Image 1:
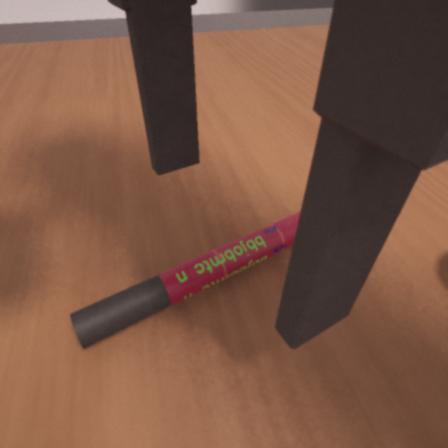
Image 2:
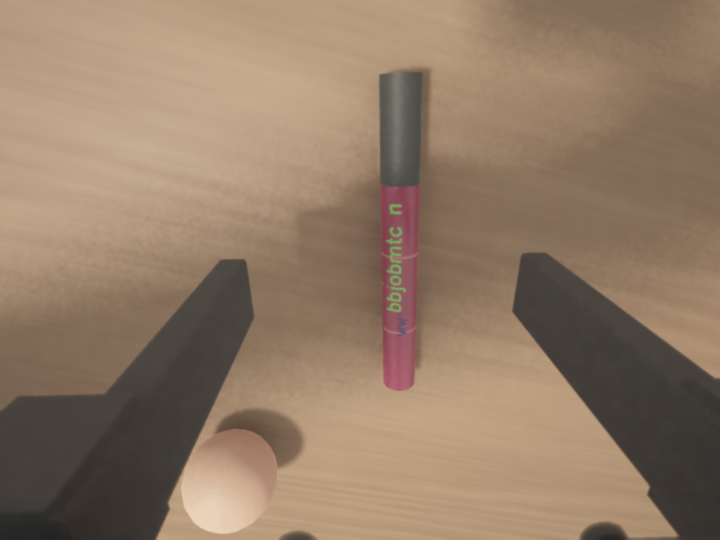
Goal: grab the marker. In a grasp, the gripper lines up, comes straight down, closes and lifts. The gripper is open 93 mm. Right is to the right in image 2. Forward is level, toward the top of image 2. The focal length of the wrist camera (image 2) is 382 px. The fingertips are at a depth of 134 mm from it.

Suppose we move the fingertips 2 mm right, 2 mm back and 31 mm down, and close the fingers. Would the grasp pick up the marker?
No.
